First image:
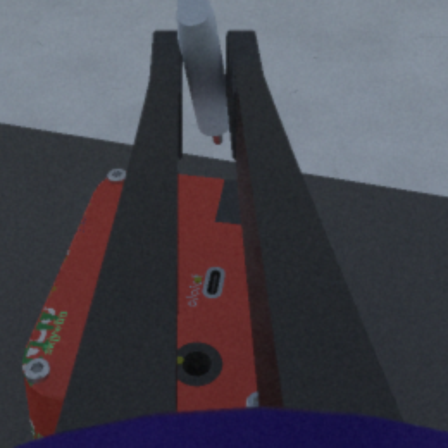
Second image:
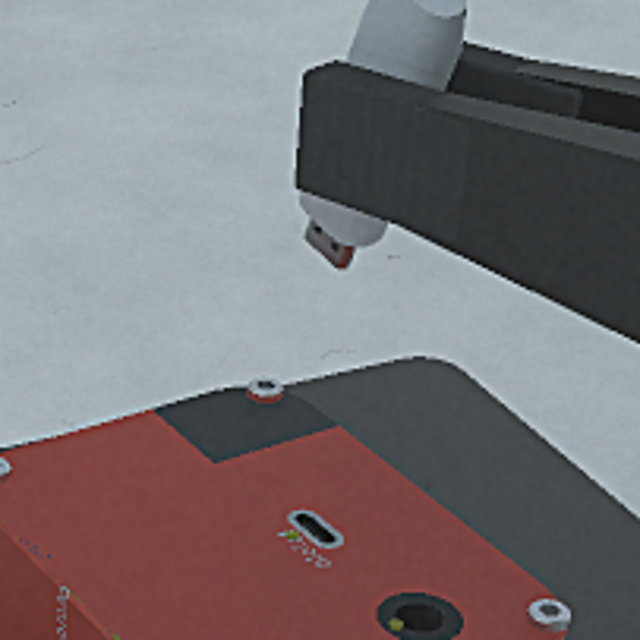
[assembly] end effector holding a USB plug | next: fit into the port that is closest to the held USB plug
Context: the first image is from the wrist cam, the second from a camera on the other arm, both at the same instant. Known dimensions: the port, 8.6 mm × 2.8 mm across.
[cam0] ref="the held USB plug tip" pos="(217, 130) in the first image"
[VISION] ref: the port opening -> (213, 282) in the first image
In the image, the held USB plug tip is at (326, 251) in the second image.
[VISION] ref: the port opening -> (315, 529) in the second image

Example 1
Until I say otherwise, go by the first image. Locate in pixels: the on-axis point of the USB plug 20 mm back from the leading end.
(207, 80)

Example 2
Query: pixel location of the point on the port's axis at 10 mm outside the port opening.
(213, 252)

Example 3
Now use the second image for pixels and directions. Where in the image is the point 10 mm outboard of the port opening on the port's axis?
(323, 472)

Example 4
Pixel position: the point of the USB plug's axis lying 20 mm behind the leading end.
(368, 143)

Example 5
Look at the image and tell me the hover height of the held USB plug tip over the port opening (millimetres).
42.7

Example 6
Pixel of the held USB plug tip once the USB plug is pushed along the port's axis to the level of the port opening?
(292, 507)

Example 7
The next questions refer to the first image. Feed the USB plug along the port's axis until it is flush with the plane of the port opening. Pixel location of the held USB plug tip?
(219, 264)

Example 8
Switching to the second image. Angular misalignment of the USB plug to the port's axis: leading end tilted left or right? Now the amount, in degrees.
10° left

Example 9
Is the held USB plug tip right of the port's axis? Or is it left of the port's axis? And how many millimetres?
3.8 mm left

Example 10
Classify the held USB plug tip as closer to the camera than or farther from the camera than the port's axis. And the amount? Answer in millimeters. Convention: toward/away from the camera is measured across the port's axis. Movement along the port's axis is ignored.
5.2 mm farther

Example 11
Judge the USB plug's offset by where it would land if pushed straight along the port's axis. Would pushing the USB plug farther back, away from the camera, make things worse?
Yes

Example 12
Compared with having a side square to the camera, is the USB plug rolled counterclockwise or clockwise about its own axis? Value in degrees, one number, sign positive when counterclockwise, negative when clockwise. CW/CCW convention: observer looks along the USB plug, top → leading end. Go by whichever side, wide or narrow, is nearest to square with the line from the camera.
-32

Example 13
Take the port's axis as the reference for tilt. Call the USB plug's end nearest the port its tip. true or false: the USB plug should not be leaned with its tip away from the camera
true

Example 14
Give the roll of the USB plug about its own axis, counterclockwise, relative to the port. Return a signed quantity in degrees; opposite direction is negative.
11

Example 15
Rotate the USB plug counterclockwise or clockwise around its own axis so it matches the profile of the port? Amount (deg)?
11° clockwise
